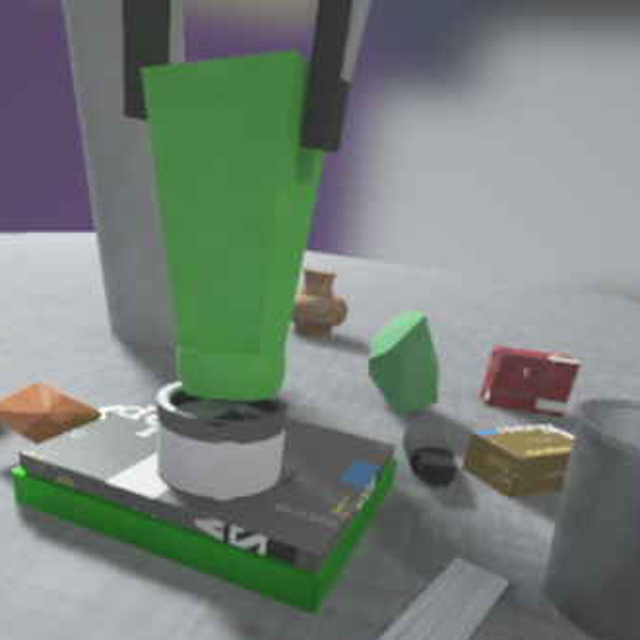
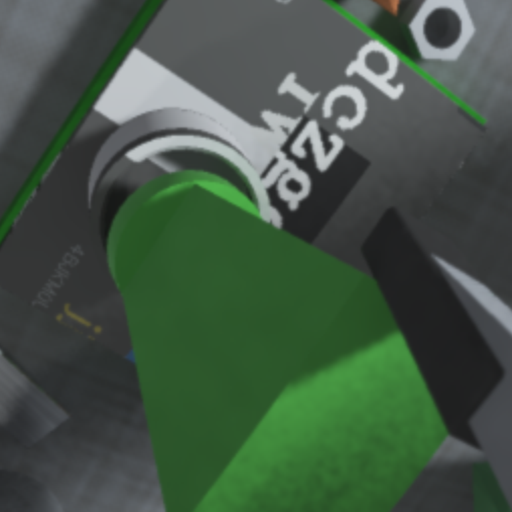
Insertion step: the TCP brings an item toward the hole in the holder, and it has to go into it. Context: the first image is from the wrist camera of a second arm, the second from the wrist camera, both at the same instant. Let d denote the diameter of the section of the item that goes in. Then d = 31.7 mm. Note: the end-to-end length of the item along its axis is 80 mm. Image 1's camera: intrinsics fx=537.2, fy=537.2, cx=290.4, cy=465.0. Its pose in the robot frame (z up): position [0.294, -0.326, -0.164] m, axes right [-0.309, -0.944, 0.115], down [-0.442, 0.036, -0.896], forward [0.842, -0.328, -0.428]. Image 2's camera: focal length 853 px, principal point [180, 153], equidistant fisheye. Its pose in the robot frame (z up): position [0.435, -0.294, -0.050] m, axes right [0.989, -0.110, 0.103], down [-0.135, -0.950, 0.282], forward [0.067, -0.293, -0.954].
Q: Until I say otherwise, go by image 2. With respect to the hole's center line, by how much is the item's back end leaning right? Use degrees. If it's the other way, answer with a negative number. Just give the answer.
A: 10
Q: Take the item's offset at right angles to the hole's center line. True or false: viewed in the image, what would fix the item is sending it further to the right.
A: True
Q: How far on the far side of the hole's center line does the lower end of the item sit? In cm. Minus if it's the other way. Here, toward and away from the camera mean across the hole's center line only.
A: 0.14
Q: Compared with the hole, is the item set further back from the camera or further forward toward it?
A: Further back
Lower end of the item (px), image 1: [230, 392]
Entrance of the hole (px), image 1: [223, 399]
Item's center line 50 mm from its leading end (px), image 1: [237, 210]
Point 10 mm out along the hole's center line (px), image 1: [225, 366]
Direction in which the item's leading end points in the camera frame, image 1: [-0.07, 0.96, 0.27]
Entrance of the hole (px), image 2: [180, 224]
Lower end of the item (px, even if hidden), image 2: [176, 236]
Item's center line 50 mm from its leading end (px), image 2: [263, 347]
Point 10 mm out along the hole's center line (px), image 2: [185, 242]
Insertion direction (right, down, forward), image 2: [-0.10, -0.28, 0.95]
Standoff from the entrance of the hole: 0.25 cm
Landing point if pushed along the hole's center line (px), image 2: [175, 231]
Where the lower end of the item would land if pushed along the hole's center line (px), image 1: [229, 400]
